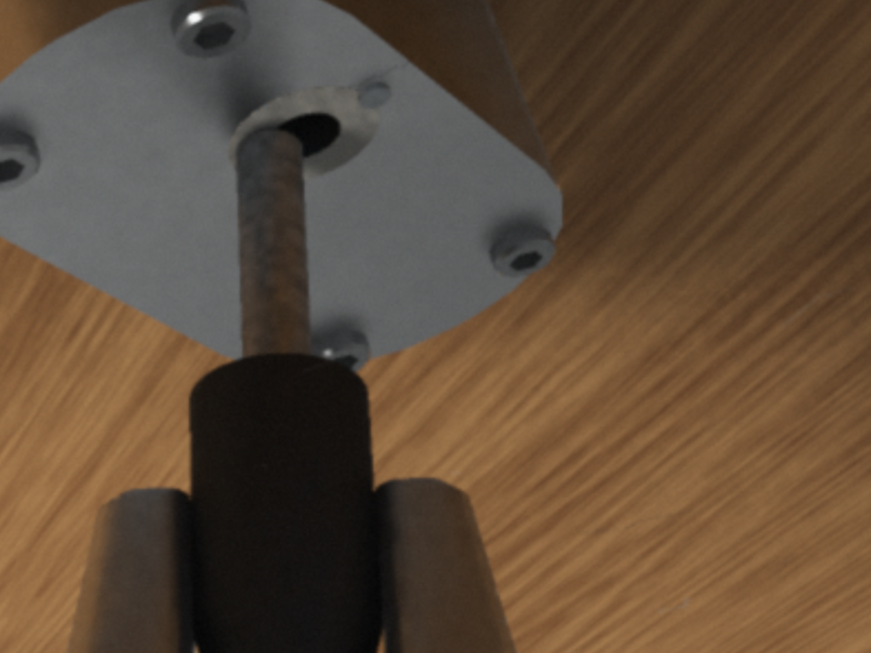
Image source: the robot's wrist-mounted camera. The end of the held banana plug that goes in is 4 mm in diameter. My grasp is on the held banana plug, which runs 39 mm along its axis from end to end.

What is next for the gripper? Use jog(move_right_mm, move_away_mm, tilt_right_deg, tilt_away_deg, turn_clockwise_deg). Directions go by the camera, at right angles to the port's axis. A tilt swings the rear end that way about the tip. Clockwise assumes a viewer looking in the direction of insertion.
jog(2.1, 1.3, 12, 4, 0)

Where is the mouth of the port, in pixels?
[303, 135]

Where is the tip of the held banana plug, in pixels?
[268, 141]

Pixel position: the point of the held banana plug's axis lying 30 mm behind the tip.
[286, 592]

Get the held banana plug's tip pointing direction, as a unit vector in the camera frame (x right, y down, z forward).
[-0.02, -0.87, 0.50]

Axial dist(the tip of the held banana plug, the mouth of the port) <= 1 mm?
yes

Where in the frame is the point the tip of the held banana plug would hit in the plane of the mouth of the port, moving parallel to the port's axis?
[266, 135]

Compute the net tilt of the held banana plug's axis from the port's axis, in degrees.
13°
